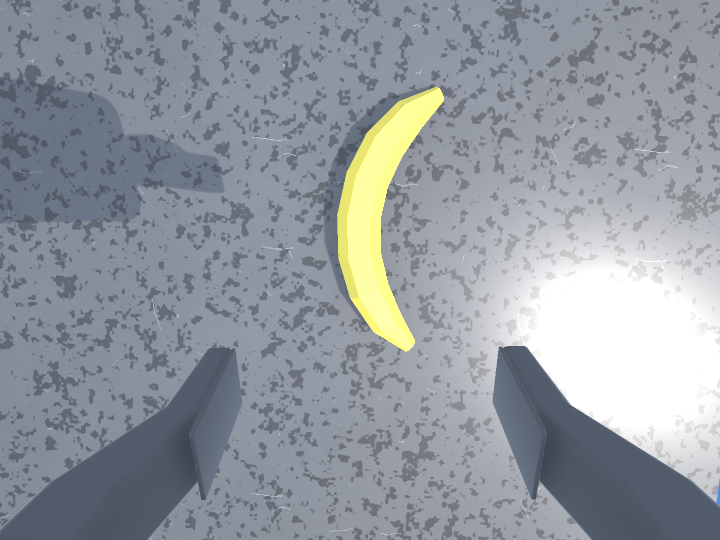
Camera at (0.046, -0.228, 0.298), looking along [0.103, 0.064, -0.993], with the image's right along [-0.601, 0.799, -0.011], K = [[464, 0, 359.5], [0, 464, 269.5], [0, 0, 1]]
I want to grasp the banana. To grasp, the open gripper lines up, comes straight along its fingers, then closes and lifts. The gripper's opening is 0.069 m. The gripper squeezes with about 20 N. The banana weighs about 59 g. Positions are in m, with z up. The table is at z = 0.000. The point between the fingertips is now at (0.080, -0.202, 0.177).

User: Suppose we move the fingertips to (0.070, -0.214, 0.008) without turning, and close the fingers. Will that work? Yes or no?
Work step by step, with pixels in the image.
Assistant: Open fingertips: (305, 258) and (415, 257)
Their height above the table: 0.008 m
Way in: clear.
The fingers overlap it by 0.017 m from their tips.
Width at the pads: 0.028 m
Once gripped, the pads press on it about 5° from head-on.
Weight: about 59 g
Center of mass: (375, 219)
The pads can hold that.
Answer: Yes

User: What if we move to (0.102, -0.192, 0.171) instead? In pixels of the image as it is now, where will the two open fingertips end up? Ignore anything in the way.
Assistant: (227, 445) and (466, 444)

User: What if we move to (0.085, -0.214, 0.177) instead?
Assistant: (190, 364) and (446, 362)

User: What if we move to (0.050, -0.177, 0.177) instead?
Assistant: (379, 343) and (640, 341)

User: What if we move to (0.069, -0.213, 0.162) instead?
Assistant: (244, 308) and (475, 306)

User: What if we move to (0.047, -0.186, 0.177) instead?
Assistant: (358, 315) and (619, 313)

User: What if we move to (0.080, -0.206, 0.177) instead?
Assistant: (227, 367) and (483, 366)

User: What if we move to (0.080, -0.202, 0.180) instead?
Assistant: (236, 380) and (498, 378)

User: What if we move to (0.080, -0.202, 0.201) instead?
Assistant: (209, 414) and (525, 412)
